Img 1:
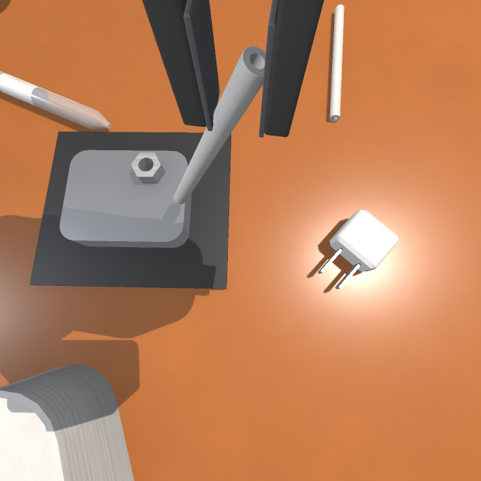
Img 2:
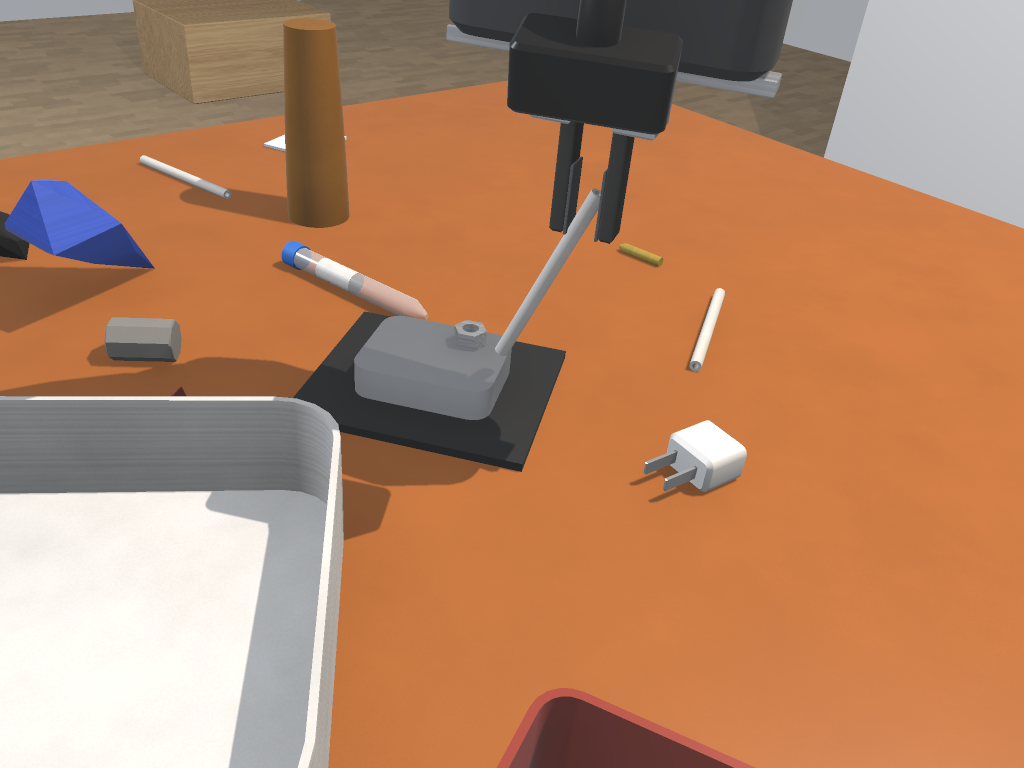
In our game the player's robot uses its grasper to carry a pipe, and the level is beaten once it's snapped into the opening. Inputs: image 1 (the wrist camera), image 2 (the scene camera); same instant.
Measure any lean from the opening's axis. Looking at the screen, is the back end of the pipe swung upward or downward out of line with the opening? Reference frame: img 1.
downward
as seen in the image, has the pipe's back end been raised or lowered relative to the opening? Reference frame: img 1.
it's been lowered.
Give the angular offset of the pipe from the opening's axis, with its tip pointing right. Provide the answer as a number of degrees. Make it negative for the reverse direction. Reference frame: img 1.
-22.3
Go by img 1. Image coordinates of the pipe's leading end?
[180, 198]
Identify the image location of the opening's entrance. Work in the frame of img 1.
[145, 164]
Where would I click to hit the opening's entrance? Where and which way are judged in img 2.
[470, 328]
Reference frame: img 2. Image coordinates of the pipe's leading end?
[501, 351]
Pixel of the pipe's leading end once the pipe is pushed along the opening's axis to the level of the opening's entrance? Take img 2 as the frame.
[500, 356]
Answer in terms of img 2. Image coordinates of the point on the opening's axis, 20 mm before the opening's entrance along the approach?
[472, 292]
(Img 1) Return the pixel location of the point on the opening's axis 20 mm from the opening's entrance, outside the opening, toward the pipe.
[130, 143]
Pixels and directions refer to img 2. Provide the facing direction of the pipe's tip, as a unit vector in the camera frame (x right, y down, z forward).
[-0.43, 0.65, 0.62]
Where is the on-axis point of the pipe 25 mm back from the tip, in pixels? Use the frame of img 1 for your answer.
[189, 181]
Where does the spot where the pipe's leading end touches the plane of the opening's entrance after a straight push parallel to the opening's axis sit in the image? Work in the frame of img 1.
[181, 200]
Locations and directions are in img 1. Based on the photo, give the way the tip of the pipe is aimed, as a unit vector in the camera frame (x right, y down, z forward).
[-0.37, 0.14, 0.92]
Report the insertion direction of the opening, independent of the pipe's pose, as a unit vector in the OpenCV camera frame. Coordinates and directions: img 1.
[0.02, 0.22, 0.97]
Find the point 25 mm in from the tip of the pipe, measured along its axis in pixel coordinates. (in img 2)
[524, 313]
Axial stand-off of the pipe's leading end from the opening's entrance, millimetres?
3.1 mm
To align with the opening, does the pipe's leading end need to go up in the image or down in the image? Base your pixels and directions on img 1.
up
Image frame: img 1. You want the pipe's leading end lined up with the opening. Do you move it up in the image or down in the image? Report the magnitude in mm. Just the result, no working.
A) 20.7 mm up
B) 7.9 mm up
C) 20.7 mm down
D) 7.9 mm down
A
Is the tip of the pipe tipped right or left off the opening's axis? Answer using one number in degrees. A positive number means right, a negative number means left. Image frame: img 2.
-20.9
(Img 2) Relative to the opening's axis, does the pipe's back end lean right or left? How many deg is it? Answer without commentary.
20.9° right
